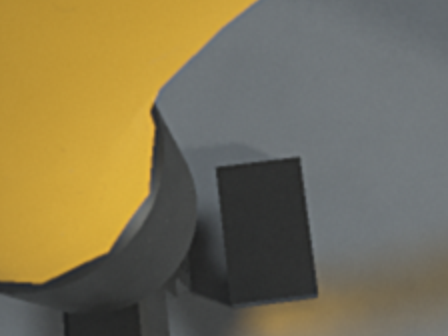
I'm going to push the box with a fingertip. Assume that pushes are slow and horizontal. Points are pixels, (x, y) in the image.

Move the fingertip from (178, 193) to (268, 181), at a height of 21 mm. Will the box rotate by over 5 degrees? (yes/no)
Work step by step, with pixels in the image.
In the image, it goes mostly right.
The center of mass is at (267, 233).
The push's line passes above the center of mass.
Pushing right, above the center of mass, turns it clockwise.
Answer: yes
